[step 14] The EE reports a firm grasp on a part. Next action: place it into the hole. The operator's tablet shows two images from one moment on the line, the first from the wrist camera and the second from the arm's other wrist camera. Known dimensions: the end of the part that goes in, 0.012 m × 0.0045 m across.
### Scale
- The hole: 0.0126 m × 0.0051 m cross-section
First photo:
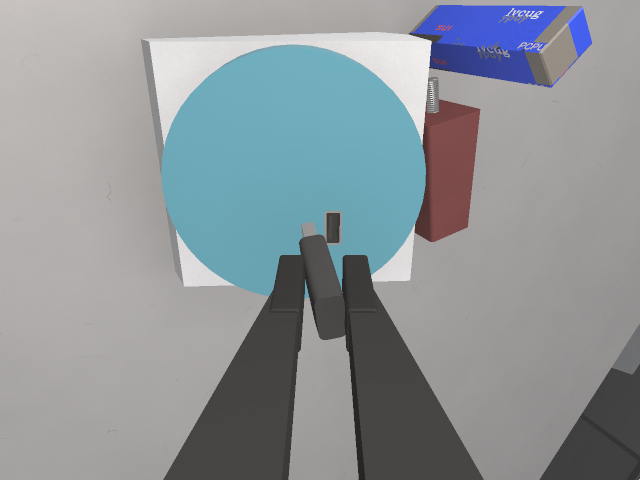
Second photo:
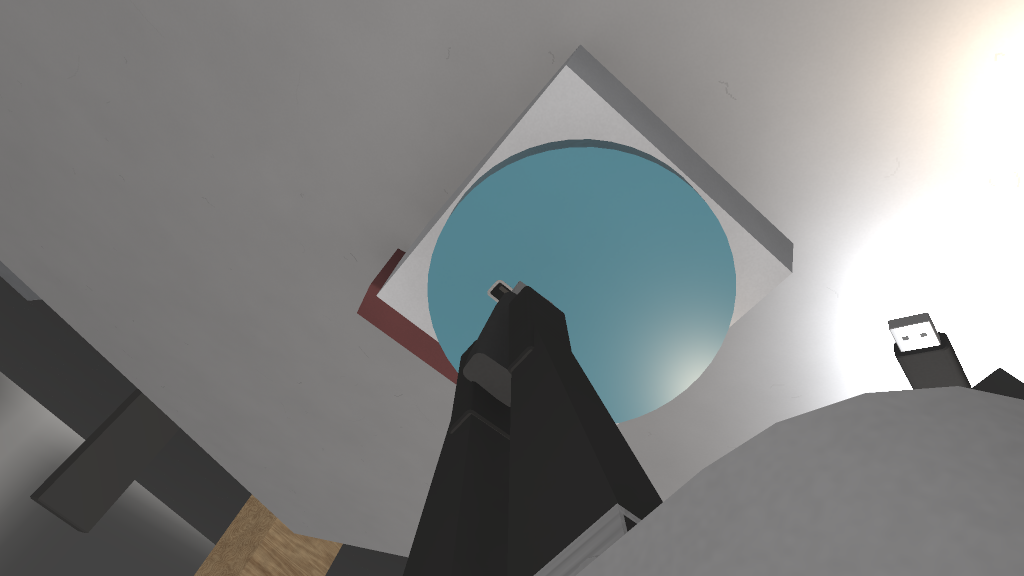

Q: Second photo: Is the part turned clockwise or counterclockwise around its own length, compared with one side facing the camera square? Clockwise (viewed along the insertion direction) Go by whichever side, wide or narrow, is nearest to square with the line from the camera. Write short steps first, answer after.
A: Across its leading end, its midline runs from (515, 285) to (549, 308)
Square to the camera, that would run from (513, 289) to (551, 305)
So it's rolled about 13° clockwise
Answer: clockwise
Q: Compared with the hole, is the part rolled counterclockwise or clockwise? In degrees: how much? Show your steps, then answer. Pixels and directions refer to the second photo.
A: Across its leading end, its midline runs from (515, 285) to (549, 308)
Matched to the hole, that would run from (517, 283) to (547, 310)
So it's rolled about 7° counterclockwise
Answer: 7 degrees counterclockwise
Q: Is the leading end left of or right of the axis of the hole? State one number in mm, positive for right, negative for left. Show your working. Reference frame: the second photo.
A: Leading end at (532, 297), hole at (509, 299)
Gap along the axis ≈ 11.0 mm
Pushed straight in, it lands at (533, 282)
Its miss has a component of 21.4 px right
Scale that way ≈ 3.2 px/mm
Offset = 21.4 / 3.2 = 6.7 mm
Answer: 6.7
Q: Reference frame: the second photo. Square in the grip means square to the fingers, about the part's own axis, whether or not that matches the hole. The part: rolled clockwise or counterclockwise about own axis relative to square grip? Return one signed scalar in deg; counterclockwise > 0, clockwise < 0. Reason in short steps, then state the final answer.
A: Across its leading end, its midline runs from (515, 285) to (549, 308)
Square in the fingers, that would run from (516, 284) to (547, 310)
So it's rolled about 6° counterclockwise
Answer: 6
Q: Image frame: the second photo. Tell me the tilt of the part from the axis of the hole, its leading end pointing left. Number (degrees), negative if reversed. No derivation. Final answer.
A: -8
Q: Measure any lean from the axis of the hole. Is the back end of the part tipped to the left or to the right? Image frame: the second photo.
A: left
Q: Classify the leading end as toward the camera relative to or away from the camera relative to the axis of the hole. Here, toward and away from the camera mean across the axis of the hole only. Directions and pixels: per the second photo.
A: toward
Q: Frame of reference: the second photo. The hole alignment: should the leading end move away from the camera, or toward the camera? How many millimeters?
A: 6.8 mm away
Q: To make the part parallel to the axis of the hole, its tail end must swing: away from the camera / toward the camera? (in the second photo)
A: toward
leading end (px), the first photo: (309, 236)
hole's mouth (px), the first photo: (333, 228)
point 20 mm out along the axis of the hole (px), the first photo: (337, 252)
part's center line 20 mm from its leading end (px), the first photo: (317, 268)
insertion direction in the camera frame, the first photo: [-0.05, -0.43, 0.90]
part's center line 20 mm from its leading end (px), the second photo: (518, 329)
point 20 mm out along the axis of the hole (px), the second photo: (504, 328)
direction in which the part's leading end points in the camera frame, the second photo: [0.21, -0.41, 0.89]
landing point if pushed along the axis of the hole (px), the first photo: (308, 224)
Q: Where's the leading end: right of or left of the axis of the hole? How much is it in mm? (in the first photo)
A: 9.1 mm left
